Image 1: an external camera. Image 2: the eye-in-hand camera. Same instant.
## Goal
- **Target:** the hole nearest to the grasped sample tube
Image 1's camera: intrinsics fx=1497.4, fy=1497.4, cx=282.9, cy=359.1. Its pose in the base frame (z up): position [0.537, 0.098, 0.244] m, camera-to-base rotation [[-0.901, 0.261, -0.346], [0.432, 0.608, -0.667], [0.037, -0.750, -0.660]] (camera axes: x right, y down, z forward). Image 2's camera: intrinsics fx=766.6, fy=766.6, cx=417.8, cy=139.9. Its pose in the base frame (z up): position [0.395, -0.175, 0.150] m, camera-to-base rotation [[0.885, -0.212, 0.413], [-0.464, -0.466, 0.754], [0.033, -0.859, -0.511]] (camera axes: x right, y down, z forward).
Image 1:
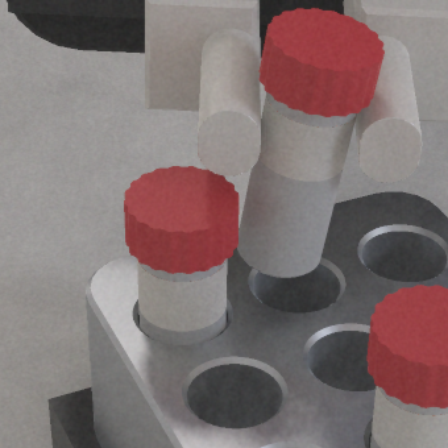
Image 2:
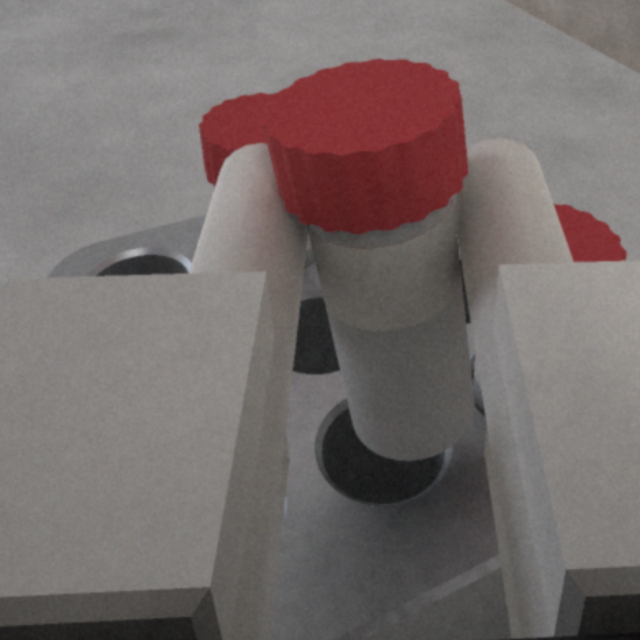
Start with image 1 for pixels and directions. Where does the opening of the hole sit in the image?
(297, 281)

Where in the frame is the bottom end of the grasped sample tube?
(277, 253)

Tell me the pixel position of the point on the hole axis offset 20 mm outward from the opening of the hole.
(301, 200)

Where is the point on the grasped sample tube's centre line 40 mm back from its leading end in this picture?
(317, 80)

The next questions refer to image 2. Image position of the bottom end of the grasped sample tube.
(413, 411)

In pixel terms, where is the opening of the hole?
(383, 442)

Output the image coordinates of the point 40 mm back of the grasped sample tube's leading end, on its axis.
(373, 169)

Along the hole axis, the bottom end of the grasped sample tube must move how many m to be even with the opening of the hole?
0.007 m

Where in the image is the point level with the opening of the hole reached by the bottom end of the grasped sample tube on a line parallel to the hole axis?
(412, 444)

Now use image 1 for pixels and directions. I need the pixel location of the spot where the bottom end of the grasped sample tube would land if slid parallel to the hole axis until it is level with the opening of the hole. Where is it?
(276, 280)

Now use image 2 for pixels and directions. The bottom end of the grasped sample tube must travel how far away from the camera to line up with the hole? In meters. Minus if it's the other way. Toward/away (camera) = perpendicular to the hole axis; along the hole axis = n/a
0.000

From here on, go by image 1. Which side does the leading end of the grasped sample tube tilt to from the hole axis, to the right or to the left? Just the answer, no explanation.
Left

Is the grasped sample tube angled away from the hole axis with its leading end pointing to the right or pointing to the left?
Left
